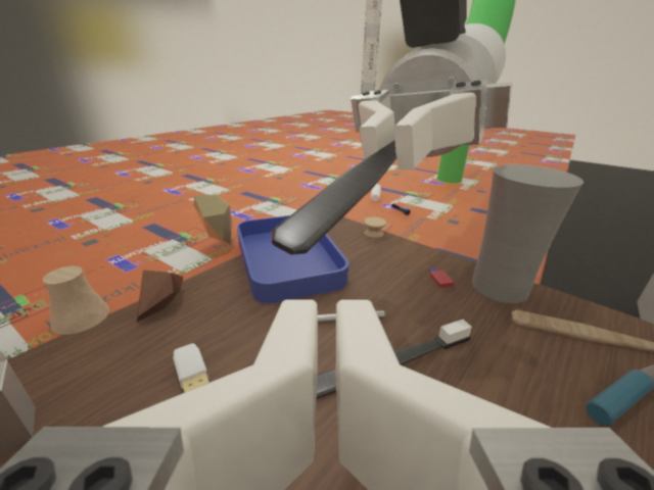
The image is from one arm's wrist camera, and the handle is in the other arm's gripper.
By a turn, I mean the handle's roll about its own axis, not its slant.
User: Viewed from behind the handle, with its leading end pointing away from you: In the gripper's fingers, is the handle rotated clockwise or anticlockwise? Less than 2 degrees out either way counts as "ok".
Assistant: Anticlockwise
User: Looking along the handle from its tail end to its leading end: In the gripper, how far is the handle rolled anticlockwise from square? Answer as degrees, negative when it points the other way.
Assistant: +19.2
